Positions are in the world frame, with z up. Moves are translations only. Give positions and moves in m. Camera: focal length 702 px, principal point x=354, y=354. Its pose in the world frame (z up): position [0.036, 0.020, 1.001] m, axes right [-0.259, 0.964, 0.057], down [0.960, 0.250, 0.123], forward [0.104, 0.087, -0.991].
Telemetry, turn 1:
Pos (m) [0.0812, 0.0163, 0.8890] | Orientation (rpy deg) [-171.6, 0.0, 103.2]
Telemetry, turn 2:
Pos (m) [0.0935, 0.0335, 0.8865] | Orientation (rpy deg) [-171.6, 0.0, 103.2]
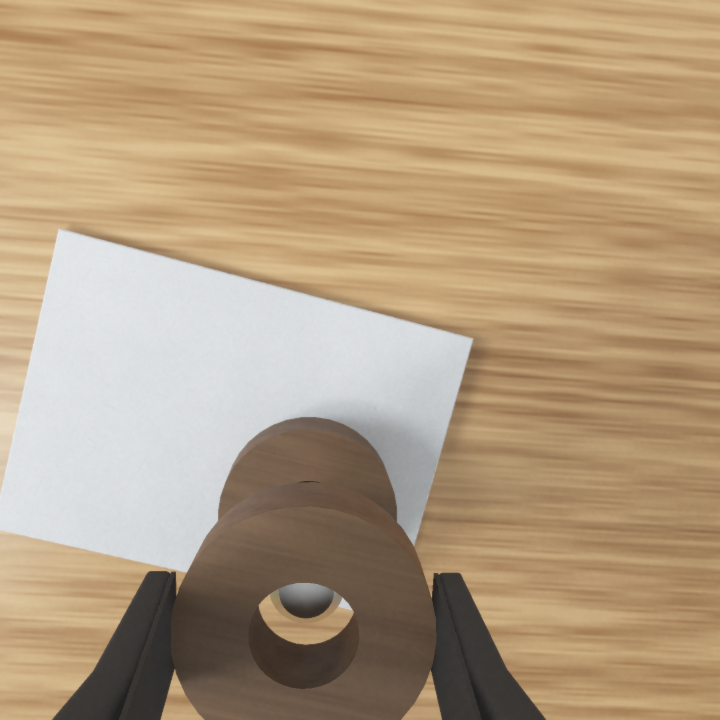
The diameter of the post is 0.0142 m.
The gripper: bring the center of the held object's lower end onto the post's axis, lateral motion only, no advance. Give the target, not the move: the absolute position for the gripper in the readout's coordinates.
[0.0935, 0.0334, 0.8865]
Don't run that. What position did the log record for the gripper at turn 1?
[0.0812, 0.0163, 0.8890]
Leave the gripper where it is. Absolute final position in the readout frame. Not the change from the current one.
[0.0935, 0.0335, 0.8865]
